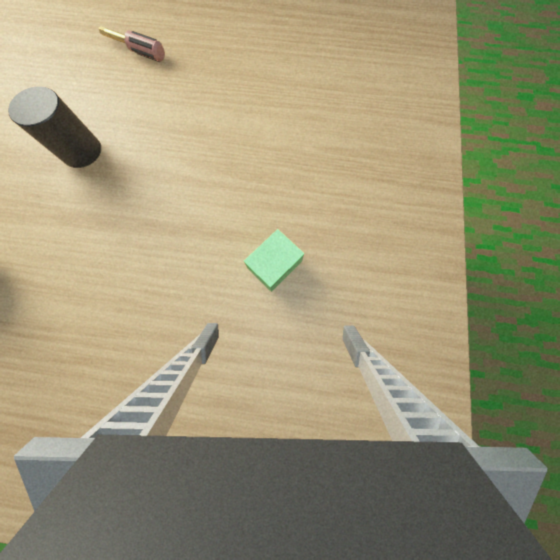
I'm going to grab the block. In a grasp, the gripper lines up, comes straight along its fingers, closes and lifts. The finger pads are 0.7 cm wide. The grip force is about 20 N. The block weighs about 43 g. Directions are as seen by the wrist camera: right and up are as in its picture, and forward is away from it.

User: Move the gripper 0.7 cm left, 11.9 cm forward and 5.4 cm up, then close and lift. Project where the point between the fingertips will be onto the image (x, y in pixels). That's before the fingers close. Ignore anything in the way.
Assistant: (274, 256)

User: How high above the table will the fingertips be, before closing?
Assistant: 0.9 cm

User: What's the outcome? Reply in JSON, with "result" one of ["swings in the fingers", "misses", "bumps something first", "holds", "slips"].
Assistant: {"result": "holds"}

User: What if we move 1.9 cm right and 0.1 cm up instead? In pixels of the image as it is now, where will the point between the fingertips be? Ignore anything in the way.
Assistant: (313, 329)

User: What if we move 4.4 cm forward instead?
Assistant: (280, 319)

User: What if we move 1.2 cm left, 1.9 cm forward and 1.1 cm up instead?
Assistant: (262, 308)

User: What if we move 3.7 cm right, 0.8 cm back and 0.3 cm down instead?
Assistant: (348, 341)

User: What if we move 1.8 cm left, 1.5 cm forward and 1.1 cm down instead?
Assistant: (252, 343)

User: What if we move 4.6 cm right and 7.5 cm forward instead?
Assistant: (332, 313)

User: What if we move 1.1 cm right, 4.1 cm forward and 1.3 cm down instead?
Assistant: (295, 336)

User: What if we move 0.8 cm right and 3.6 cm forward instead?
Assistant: (291, 320)
